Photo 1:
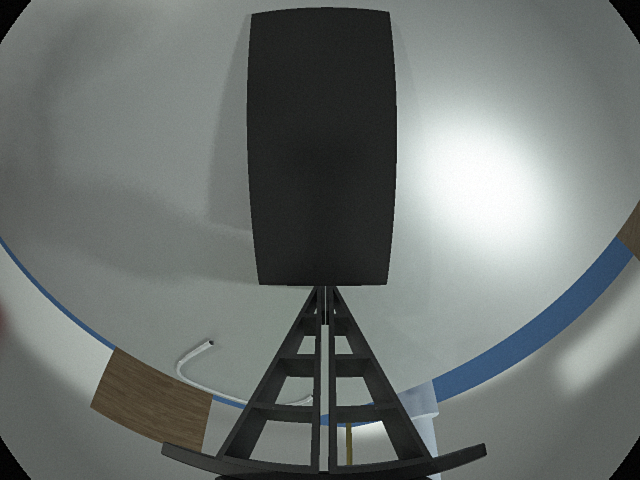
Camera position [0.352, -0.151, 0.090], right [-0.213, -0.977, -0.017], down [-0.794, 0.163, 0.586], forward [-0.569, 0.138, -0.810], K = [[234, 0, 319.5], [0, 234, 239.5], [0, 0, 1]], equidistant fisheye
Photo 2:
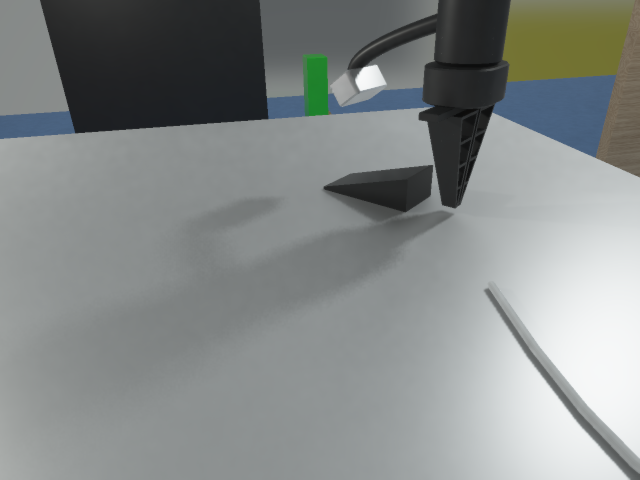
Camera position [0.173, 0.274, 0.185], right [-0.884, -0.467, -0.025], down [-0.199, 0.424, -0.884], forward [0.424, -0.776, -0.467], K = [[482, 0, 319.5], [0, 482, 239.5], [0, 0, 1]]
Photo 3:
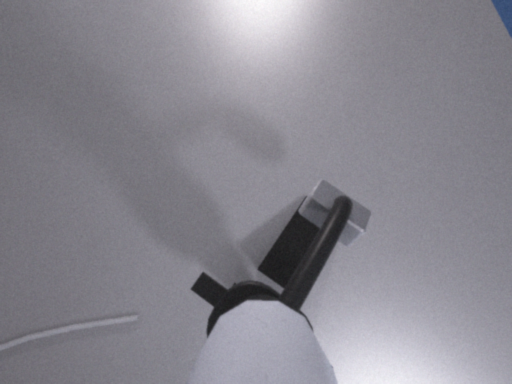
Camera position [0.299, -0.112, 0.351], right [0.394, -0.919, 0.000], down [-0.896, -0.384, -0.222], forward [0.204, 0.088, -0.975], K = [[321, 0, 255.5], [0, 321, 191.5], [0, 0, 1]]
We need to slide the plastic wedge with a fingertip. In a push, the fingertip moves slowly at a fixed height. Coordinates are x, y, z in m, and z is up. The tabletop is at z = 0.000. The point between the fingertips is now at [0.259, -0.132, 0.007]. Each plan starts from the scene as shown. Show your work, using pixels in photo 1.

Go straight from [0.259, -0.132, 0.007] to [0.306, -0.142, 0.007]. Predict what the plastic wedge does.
Center of mass: [322, 173]
Path: [325, 293] to [325, 214]
Looking along the push, its line passes 0.001 m right of the center of mass.
That leaves almost no lever to turn it.
Answer: It slides along with almost no turn.

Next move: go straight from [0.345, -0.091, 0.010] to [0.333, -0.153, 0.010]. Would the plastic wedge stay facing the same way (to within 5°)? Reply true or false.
Center of mass: [322, 173]
Path: [179, 159] to [341, 147]
Looking along the push, its line passes 0.009 m left of the center of mass.
Pushing on the left turns it clockwise.
Answer: false

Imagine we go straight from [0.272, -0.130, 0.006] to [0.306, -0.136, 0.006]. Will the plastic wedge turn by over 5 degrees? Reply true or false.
Center of mass: [322, 173]
Path: [314, 275] to [312, 214]
Looking along the push, its line passes 0.004 m left of the center of mass.
That leaves almost no lever to turn it.
Answer: false

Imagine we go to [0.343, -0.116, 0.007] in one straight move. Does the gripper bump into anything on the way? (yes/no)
Path of the gripper's tip: [325, 293] to [235, 144]
Height above the table: 0.007 m to 0.007 m
After 0.025 m, a finger hits the plastic wedge at [287, 285].
Answer: yes
